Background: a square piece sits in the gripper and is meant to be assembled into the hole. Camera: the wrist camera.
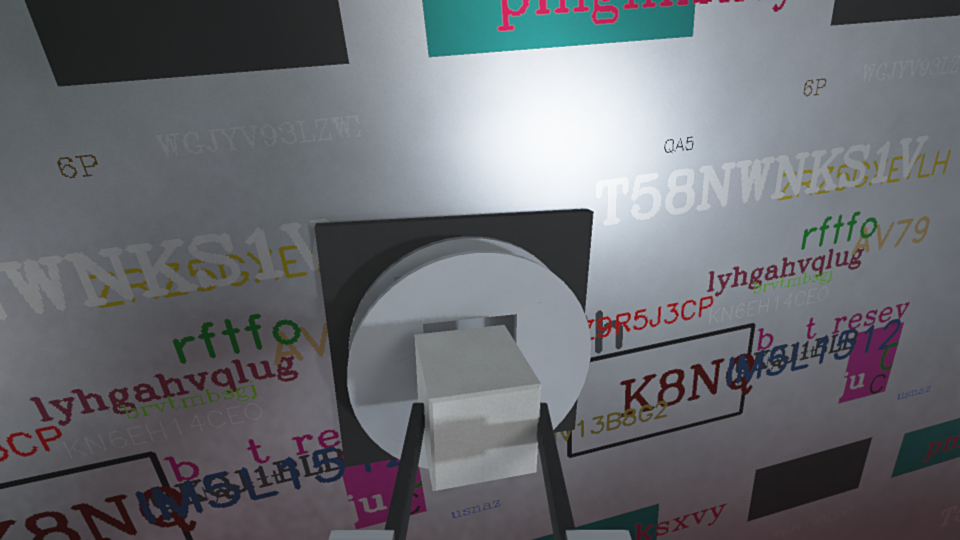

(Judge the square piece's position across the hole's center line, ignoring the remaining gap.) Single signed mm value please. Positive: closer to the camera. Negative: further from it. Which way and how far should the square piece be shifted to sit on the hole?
-4

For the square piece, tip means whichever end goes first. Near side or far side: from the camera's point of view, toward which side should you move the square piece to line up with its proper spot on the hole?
Far side

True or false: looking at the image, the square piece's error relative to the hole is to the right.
False

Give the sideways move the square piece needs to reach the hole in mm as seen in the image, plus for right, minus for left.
+5 mm
